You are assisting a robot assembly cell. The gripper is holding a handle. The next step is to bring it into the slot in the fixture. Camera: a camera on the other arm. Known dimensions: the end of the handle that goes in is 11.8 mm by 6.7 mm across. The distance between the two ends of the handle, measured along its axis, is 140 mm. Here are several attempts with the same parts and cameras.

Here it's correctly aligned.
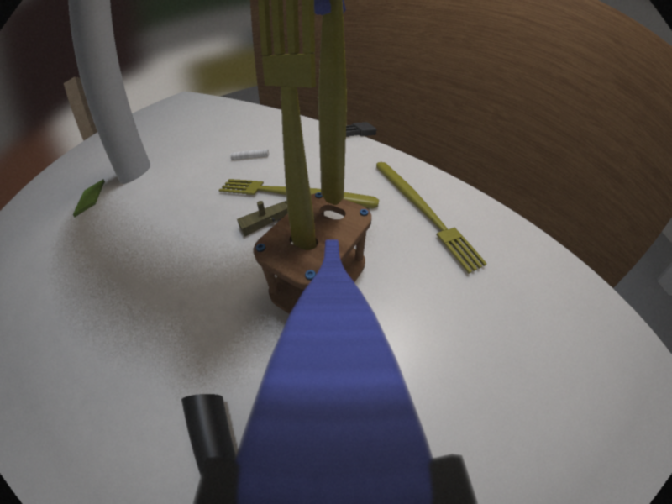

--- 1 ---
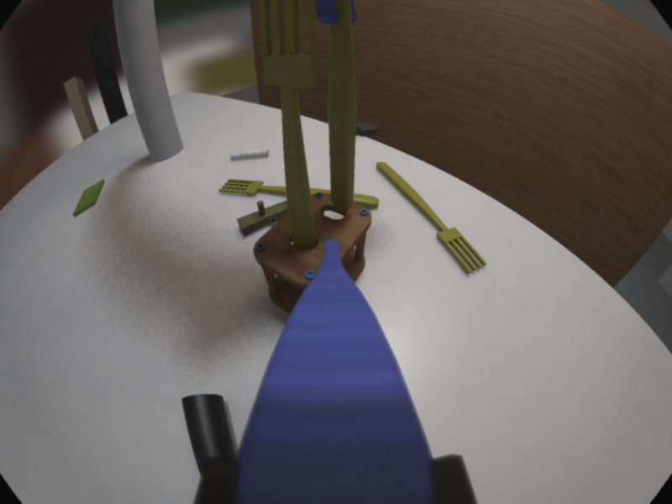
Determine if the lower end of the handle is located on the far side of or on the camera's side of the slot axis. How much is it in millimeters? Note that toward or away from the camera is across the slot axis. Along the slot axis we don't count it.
0.8 mm to the camera's side
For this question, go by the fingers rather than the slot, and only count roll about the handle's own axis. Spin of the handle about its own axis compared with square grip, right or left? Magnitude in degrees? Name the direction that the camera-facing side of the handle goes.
8° right
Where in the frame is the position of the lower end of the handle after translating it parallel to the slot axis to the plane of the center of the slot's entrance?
(341, 212)
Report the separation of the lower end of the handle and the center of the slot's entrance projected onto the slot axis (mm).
2.9
